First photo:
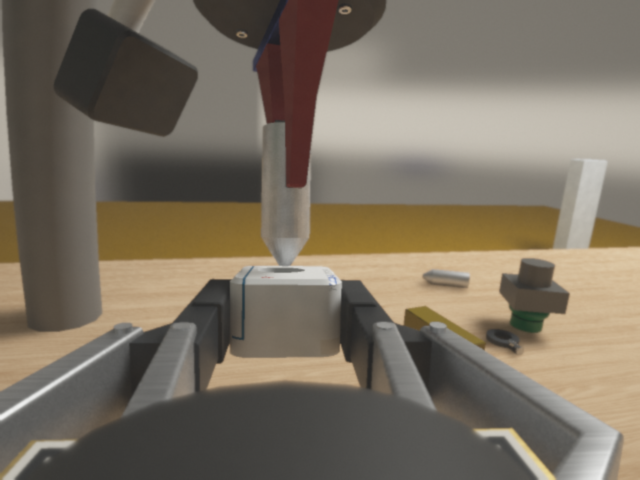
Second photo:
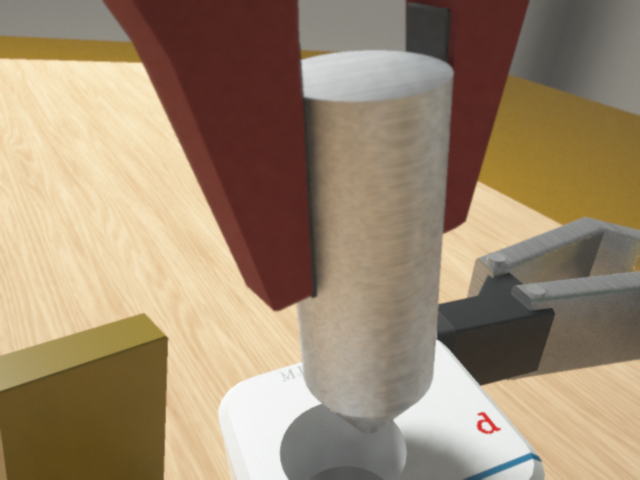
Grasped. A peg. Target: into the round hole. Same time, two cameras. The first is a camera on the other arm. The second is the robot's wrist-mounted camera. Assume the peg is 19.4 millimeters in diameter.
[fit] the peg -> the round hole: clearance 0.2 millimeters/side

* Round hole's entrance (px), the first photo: [281, 269]
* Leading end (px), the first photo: [284, 265]
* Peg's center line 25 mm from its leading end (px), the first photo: [285, 203]
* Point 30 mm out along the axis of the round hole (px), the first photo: [282, 198]
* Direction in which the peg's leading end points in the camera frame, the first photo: [-0.02, 1.00, 0.04]
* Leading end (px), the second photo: [368, 421]
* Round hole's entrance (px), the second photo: [342, 448]
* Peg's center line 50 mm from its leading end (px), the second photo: [363, 118]
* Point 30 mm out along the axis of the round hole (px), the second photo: [334, 293]
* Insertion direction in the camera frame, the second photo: [0.05, 0.85, 0.52]
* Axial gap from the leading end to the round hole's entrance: 2.4 mm
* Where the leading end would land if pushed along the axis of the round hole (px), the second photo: [368, 431]
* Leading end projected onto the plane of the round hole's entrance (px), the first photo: [284, 271]
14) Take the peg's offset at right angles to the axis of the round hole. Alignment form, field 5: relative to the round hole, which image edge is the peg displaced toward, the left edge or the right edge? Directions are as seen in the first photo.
Right edge
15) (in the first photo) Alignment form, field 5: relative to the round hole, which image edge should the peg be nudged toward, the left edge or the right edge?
Left edge
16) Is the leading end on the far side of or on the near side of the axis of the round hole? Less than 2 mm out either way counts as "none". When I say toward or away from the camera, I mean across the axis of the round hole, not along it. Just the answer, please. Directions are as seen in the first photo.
Near side
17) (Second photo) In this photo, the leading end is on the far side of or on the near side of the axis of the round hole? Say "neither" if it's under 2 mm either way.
Far side
